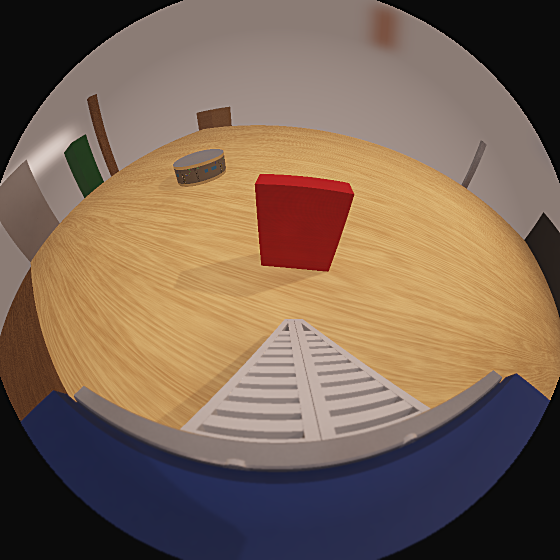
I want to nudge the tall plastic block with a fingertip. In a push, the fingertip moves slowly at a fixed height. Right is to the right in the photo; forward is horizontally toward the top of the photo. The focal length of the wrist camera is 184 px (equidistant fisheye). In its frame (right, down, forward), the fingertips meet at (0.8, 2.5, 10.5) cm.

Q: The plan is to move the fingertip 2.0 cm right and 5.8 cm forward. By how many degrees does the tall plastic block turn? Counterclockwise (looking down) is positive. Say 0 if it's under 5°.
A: 21
